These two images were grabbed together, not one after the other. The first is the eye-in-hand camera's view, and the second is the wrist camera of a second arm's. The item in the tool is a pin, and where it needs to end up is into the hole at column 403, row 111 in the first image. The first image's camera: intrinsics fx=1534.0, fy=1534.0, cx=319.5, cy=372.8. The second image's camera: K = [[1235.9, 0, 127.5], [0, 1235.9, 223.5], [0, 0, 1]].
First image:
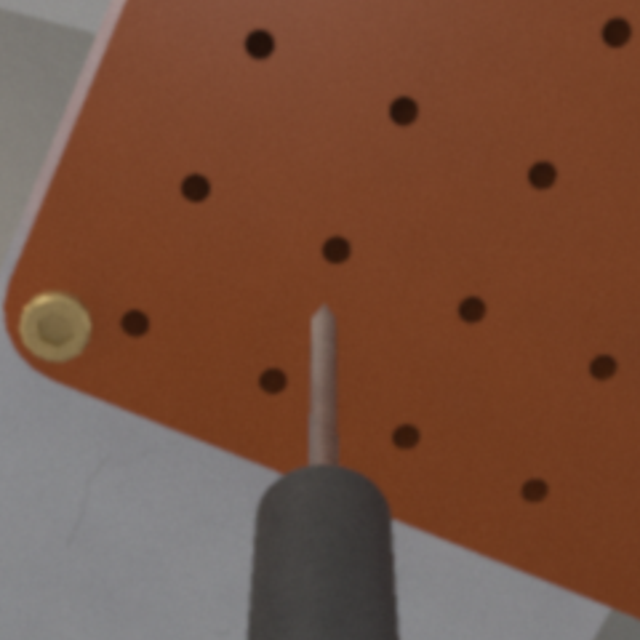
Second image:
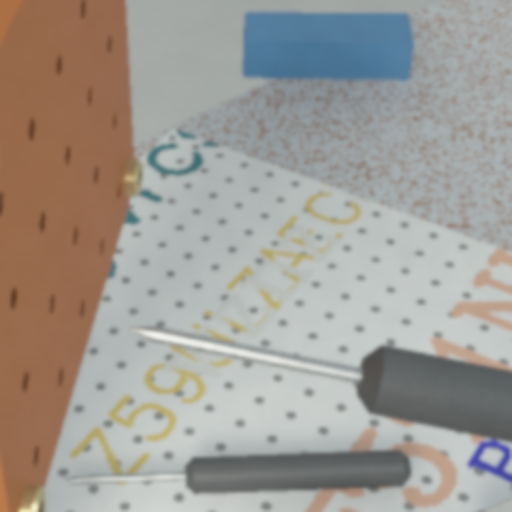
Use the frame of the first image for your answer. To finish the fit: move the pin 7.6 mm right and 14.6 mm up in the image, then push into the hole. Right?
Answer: Not yet. Tilt the pin's tail end 3 degrees right and 9 degrees up in the image, pivoting on its leading end. Then make that move, and slide it straight in.
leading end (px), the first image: [324, 306]
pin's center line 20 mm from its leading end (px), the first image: [323, 427]
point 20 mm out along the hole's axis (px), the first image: [429, 160]
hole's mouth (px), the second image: [42, 221]
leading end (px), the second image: [130, 329]
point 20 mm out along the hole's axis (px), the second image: [203, 235]
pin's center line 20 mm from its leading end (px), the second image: [281, 360]
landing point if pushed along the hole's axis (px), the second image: [52, 321]
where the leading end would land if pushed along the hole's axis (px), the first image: [318, 271]
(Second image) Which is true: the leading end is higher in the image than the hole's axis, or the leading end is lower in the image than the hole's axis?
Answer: lower
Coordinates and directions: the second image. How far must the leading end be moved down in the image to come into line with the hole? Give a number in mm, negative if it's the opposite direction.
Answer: -12.5
